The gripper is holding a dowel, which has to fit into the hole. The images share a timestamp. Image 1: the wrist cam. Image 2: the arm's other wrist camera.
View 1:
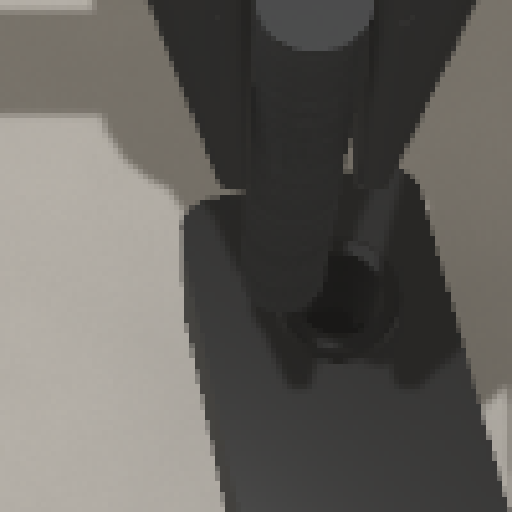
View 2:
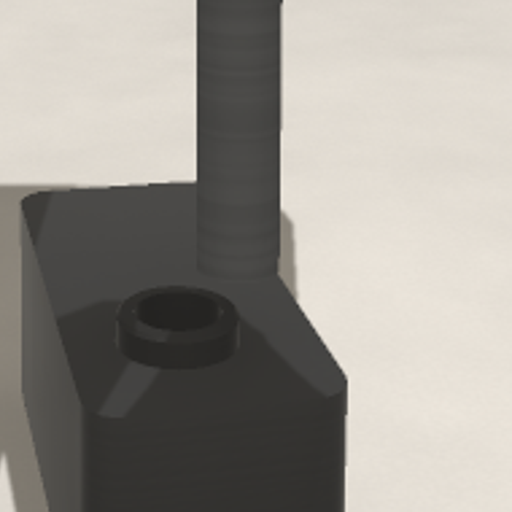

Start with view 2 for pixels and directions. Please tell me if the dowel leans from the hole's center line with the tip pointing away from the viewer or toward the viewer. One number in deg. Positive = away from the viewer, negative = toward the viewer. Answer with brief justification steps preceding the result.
If it were straight, the dowel would be seen about 66° from end-on
It's seen about 68° from end-on
Its upper end leans 68 - 66 = 2° away from the viewer, so its tip points toward the viewer
So: -2
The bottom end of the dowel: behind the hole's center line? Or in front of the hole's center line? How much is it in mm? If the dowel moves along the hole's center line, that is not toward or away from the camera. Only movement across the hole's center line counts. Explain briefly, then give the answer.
View 2: tip at (237, 266), hole at (177, 310)
View 1: tip at (281, 273), hole at (339, 293)
Let g be the gap along the axis, d the offset away from view 2's camera, and s the offset to the right in view 2
s ≈ 6.0 mm
In view 2 it looks 4.3 mm out along the axis: 0.9 g + 0.43 d - 0.01 s = 4.3
In view 1 it looks 0.9 mm out along the axis: 0.34 g - 0.93 d - 0.15 s = 0.9
Solving: g = 4.9 mm, d = -0.1 mm
So: 0.1 mm in front
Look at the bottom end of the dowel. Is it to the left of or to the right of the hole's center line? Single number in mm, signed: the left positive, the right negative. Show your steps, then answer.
Tip at (237, 266), hole at (177, 310)
Gap along the axis ≈ 4.9 mm
Pushed straight in, it lands at (237, 312)
Its miss has a component of 59.4 px to the right
Scale that way ≈ 9.87 px/mm
Offset = 59.4 / 9.87 = 6.0 mm
So: -6.0
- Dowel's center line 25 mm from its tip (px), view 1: (292, 181)
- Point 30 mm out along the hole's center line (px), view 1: (359, 178)
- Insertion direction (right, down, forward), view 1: [0.01, 0.43, 0.90]
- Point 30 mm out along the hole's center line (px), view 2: (180, 23)
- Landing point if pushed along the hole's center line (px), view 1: (280, 290)
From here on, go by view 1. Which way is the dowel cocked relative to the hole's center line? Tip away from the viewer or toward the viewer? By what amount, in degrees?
1 degree away
